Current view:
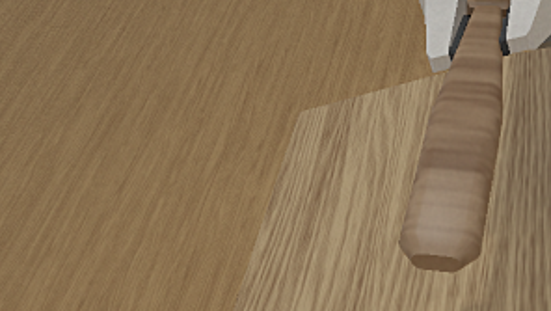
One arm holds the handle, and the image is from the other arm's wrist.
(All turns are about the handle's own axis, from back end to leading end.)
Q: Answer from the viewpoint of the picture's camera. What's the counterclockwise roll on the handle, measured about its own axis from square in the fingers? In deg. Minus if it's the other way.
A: -20
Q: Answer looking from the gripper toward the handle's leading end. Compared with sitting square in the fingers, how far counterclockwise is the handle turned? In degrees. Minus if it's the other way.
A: 20
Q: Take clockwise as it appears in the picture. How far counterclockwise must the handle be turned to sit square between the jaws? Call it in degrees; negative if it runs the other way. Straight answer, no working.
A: 20
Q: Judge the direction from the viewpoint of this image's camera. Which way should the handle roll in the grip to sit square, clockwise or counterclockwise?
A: Counterclockwise
